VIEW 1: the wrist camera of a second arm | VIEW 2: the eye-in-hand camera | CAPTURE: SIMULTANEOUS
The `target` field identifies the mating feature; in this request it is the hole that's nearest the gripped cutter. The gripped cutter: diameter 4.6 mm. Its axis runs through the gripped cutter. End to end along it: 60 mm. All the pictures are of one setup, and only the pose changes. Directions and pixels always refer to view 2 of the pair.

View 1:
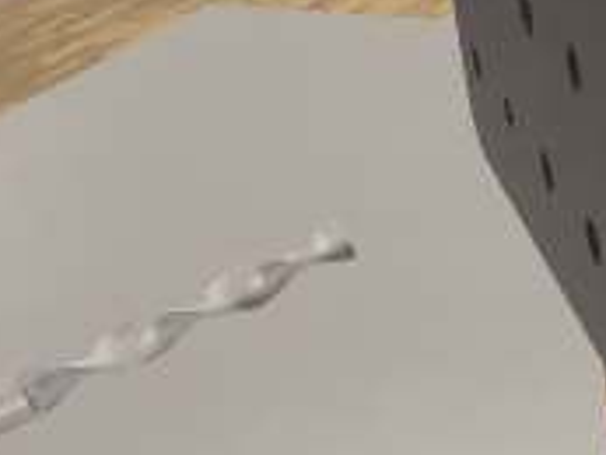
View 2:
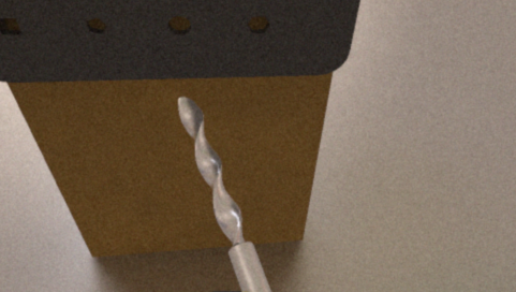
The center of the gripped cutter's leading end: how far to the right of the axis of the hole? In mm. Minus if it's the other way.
1.3
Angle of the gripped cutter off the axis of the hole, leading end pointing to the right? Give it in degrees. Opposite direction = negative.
-15
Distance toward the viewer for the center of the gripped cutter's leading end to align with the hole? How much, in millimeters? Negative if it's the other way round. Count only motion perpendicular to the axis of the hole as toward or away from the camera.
2.3
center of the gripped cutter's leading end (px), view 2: [186, 101]

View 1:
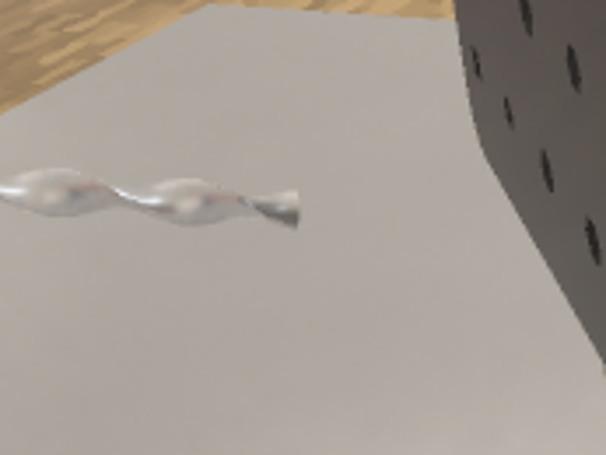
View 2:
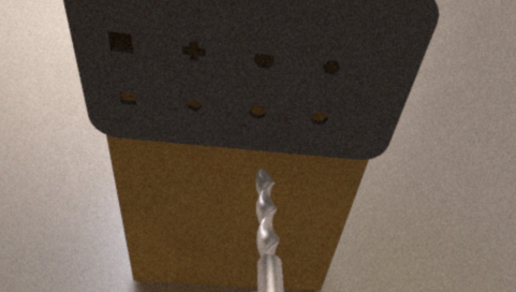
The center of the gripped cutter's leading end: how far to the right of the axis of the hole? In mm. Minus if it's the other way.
2.4
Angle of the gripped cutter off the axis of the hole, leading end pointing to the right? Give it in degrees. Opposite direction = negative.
-2
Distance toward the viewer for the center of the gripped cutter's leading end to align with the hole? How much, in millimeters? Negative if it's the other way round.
-2.1
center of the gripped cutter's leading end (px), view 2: [264, 175]
